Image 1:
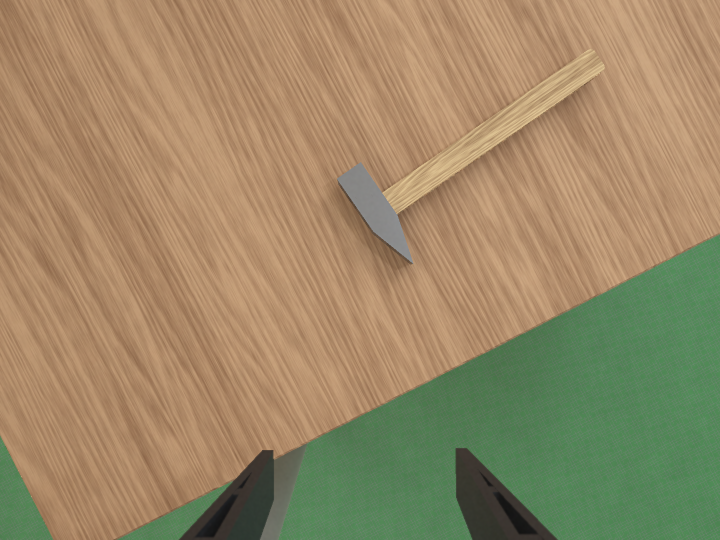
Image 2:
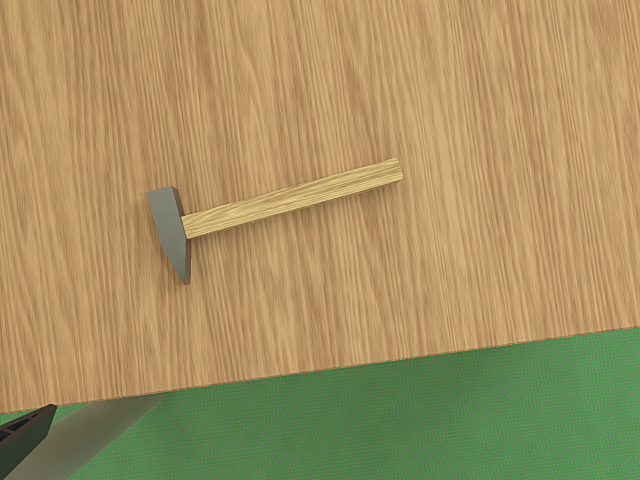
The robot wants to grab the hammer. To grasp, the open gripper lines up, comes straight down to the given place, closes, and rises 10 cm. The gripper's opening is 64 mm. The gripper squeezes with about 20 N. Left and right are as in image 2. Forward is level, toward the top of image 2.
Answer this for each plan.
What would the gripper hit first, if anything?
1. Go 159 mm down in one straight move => Nothing
